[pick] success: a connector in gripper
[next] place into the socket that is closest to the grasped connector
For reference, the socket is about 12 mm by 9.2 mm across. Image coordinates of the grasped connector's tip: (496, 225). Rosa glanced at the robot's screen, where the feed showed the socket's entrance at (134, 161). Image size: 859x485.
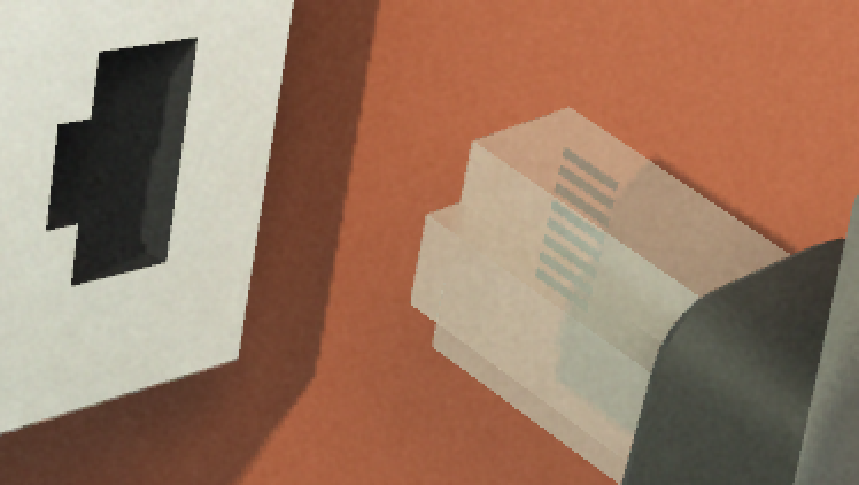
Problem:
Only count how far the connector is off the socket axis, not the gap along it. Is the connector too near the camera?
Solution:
No
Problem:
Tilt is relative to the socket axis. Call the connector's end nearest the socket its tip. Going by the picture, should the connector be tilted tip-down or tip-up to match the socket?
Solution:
tip-down
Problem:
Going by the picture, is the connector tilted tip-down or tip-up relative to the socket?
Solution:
tip-up
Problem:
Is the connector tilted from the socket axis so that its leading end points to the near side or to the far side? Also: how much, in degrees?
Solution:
far side, 3°
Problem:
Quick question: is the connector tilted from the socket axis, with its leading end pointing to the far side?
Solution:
yes
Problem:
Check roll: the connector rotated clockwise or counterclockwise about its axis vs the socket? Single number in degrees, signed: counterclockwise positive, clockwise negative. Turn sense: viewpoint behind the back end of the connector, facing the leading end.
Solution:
10
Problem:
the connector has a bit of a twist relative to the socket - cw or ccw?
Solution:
ccw
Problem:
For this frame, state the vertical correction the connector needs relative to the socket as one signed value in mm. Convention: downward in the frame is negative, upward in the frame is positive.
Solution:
-4.4 mm
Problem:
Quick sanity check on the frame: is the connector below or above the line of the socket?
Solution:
Above
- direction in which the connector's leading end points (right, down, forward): [-0.75, -0.56, 0.35]
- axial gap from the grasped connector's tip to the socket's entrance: 18.0 mm
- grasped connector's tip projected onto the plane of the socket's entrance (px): (208, 98)
